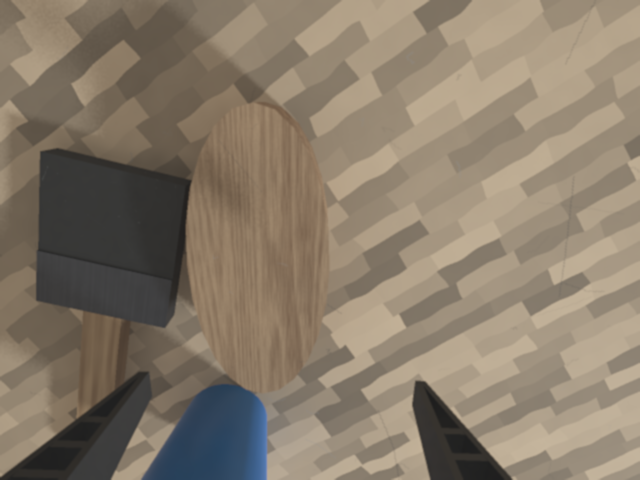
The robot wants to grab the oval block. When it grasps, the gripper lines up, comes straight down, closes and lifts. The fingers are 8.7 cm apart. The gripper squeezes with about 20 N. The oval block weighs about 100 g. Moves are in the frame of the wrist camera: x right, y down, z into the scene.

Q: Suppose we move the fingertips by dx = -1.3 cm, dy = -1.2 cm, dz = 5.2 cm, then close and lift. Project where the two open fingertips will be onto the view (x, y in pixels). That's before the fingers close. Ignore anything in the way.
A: [169, 318] and [358, 324]

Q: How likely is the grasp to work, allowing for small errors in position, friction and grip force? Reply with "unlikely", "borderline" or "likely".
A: likely
